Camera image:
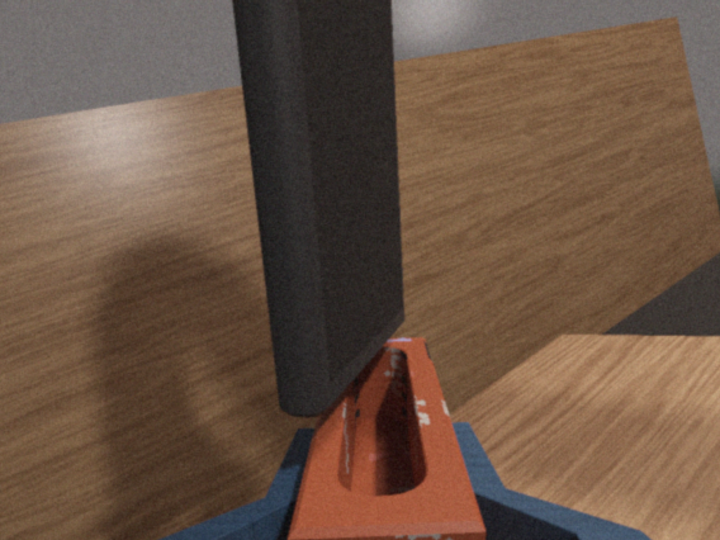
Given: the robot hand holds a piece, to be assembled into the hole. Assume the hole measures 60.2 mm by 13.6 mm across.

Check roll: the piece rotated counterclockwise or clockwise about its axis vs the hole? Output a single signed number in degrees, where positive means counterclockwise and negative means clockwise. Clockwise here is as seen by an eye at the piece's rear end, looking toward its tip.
-18

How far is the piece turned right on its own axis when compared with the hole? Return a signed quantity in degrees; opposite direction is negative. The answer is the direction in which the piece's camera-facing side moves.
-18

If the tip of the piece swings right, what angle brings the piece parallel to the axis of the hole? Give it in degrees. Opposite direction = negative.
-1

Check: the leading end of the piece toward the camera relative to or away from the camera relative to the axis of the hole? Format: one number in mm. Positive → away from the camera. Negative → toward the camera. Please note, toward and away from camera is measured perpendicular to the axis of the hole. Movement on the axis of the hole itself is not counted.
+7

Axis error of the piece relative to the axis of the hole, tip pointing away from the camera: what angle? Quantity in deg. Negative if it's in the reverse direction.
-1

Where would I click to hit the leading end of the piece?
(356, 358)

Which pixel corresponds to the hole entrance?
(380, 397)

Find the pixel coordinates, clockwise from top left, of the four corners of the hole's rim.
(353, 347), (404, 345), (430, 492), (333, 495)

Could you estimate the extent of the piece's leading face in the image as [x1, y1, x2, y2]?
[294, 323, 398, 416]

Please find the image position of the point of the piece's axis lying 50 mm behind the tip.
(339, 106)

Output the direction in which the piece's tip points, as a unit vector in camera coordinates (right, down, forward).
[0.05, 0.97, 0.25]

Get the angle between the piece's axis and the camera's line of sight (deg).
69°

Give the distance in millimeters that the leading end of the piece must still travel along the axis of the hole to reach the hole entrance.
6 mm

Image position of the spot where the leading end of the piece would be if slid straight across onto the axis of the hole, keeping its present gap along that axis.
(379, 370)

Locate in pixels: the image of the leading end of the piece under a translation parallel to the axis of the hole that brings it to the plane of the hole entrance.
(358, 384)

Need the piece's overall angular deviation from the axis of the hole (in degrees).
1°
